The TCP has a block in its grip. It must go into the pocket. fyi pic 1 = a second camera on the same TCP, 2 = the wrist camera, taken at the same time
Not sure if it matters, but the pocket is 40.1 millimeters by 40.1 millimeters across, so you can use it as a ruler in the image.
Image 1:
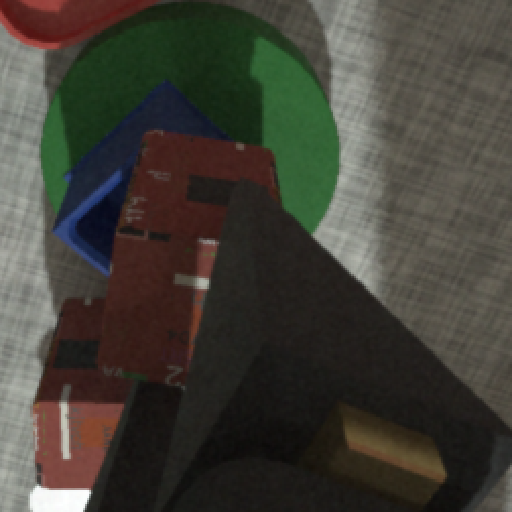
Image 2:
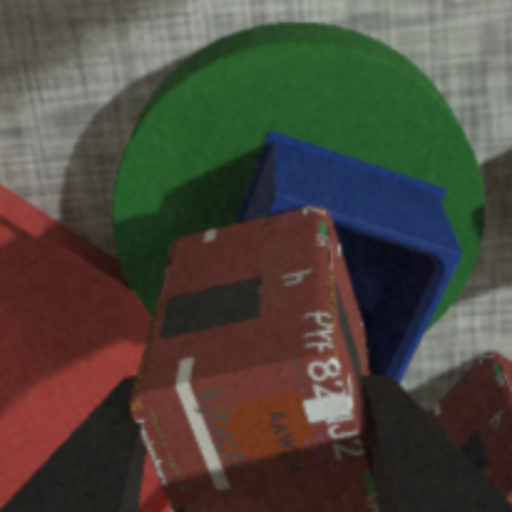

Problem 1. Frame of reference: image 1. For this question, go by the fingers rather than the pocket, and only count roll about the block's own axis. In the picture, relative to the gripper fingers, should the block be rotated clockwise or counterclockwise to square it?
It should be rotated clockwise.

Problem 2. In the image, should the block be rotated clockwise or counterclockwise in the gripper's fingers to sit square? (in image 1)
clockwise

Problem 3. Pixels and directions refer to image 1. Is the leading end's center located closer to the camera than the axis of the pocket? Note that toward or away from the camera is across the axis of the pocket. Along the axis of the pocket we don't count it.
Yes

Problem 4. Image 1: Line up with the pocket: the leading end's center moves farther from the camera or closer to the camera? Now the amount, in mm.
13.0 mm farther

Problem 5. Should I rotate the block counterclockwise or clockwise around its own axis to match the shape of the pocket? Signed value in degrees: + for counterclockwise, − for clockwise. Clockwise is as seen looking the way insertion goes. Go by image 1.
-36

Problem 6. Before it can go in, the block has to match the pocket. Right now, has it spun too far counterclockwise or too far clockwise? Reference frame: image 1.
counterclockwise

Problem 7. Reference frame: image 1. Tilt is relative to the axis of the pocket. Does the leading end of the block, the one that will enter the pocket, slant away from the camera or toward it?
away

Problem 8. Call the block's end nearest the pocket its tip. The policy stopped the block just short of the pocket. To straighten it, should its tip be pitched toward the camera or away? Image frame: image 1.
Its tip should be pitched toward the camera.

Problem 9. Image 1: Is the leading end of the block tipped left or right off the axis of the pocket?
Right
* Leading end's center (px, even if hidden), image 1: (200,198)
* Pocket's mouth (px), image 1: (161,231)
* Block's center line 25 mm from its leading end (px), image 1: (197,243)
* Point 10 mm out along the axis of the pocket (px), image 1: (159,250)
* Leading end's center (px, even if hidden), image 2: (268,290)
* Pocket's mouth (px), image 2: (334,306)
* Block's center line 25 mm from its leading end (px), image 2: (264,355)
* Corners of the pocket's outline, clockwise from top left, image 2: (285,212), (442,263), (379,394), (230,348)
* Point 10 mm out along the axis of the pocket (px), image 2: (337,329)
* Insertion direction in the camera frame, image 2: [0.01, -0.33, 0.94]
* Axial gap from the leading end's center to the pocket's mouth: 1.5 mm
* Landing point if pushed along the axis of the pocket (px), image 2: (268,287)
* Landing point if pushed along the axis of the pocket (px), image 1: (200,196)
